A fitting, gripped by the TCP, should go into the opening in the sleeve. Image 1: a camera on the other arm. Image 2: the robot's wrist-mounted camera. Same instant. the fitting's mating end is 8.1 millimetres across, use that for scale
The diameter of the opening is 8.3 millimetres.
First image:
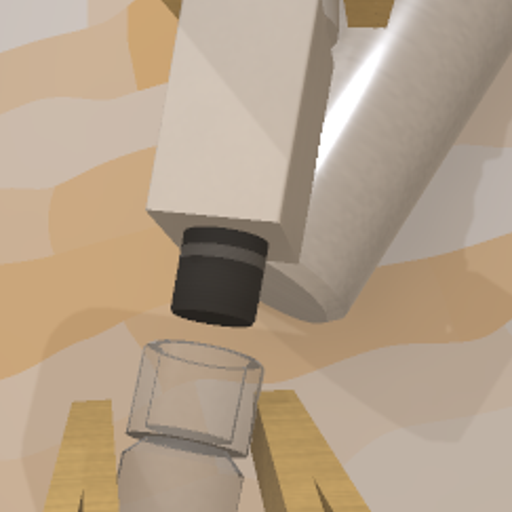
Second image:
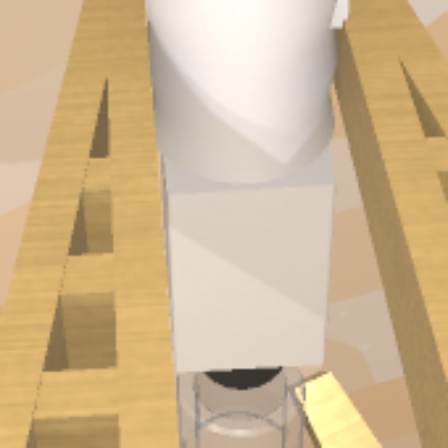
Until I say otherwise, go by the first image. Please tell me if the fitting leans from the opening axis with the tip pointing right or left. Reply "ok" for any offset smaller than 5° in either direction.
ok
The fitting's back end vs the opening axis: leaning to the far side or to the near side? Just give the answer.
near side
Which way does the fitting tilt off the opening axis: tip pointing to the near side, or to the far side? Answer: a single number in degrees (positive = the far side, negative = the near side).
4
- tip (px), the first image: (211, 318)
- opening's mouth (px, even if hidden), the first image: (204, 355)
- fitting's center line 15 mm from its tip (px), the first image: (239, 161)
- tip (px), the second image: (240, 354)
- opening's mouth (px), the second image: (240, 382)
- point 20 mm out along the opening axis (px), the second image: (240, 212)
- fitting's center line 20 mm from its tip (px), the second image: (240, 190)
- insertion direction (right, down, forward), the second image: [0.06, 0.83, 0.55]
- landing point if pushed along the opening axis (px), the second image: (240, 382)
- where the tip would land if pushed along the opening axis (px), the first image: (204, 355)
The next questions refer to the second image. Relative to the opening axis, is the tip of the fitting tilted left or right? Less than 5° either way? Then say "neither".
neither
